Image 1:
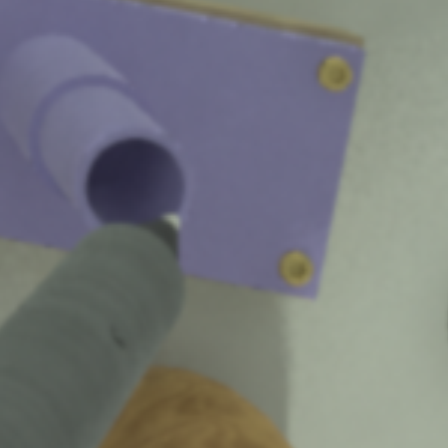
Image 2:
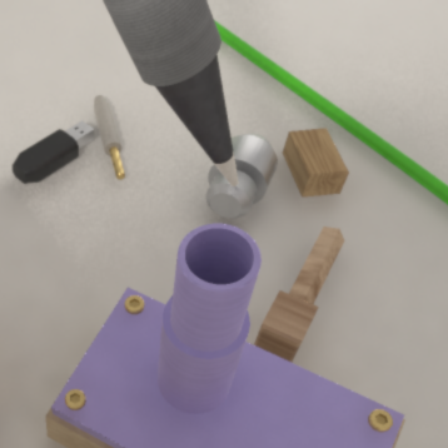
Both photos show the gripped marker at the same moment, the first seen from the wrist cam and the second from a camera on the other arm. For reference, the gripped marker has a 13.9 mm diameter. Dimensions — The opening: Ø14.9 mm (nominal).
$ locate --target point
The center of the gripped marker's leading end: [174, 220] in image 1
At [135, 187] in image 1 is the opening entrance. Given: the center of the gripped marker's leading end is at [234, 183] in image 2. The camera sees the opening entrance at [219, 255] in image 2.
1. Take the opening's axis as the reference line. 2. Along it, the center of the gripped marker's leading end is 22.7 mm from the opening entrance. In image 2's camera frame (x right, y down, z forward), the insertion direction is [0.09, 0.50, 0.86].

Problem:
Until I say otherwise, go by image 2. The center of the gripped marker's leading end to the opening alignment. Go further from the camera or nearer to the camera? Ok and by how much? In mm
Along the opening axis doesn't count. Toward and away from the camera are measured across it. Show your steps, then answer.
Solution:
Image 2: leading end at [234, 183], opening at [219, 255]
Image 1: leading end at [174, 220], opening at [135, 187]
Let g be the gap along the axis, d the offset away from image 2's camera, and s the offset to the right in image 2
s ≈ 0.1 mm
In image 2 it looks 14.0 mm out along the axis: 0.56 g + 0.83 d = 14.0
In image 1 it looks 6.4 mm out along the axis: 0.33 g - 0.75 d + 0.57 s = 6.4
Solving: g = 22.7 mm, d = 1.5 mm
Answer: Nearer, 1.5 mm
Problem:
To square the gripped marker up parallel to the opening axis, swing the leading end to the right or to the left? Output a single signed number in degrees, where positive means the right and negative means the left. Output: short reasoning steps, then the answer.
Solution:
Leading end at [234, 183]
30 mm back along its center line: [179, 57]
If it were straight, that would be at [260, 58]
The difference has a component of 80.9 px to the left
At about 6.42 px/mm, that's 80.9 / 6.42 = 12.6 mm
Its back end leans asin(12.6 / 30) = 25° that way, so its leading end points to the right
Answer: -25
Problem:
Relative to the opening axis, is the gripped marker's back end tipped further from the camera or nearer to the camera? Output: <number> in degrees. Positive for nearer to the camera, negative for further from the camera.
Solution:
-3
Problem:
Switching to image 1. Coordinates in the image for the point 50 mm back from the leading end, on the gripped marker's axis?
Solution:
[85, 335]
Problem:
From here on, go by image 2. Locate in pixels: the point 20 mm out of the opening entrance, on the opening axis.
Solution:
[230, 198]
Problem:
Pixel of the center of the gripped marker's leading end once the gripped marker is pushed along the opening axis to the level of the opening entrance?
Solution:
[220, 250]
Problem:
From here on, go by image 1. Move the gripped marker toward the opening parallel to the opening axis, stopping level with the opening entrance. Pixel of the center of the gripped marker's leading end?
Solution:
[135, 176]
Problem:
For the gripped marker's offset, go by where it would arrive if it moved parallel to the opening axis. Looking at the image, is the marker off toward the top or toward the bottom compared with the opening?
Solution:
It's off toward the top of the image.
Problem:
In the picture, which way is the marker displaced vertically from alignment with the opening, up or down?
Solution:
Up
